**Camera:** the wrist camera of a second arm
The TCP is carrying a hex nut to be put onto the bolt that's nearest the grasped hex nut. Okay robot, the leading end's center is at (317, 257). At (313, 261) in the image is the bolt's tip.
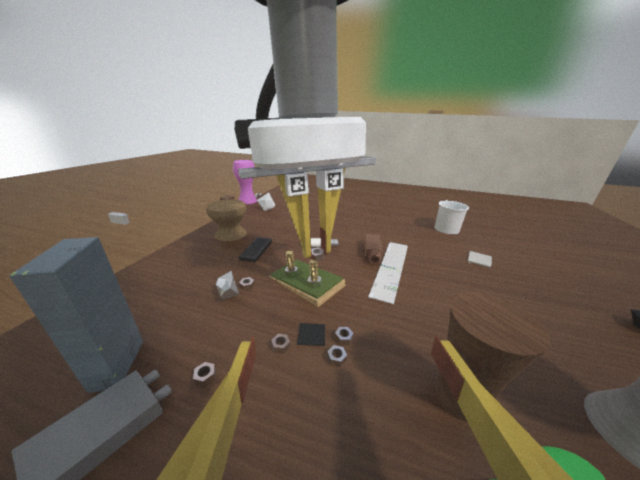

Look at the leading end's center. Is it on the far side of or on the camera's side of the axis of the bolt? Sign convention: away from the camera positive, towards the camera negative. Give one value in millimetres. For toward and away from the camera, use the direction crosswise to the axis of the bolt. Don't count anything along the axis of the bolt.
-2.3

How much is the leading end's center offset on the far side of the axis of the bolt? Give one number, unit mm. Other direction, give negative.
-2.3

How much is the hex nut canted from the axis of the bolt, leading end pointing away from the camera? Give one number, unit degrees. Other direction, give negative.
6
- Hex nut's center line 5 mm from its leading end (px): (316, 252)
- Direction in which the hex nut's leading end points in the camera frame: [0.05, 0.87, 0.50]
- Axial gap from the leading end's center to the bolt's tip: 5.3 mm
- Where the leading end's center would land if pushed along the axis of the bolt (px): (317, 262)
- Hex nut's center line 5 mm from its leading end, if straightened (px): (316, 252)
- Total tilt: 6°
